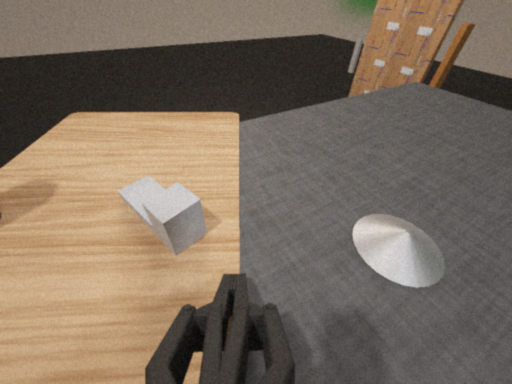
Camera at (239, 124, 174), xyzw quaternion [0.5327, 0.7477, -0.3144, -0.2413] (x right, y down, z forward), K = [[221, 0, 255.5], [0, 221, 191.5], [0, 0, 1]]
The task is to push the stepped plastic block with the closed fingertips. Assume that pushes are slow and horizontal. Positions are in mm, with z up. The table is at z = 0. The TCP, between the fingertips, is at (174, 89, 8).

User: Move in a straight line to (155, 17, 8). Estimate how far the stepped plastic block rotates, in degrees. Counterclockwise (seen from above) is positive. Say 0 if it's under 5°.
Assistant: -16

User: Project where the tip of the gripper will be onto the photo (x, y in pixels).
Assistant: (166, 239)

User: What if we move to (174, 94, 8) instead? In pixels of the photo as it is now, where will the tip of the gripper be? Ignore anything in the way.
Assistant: (239, 287)
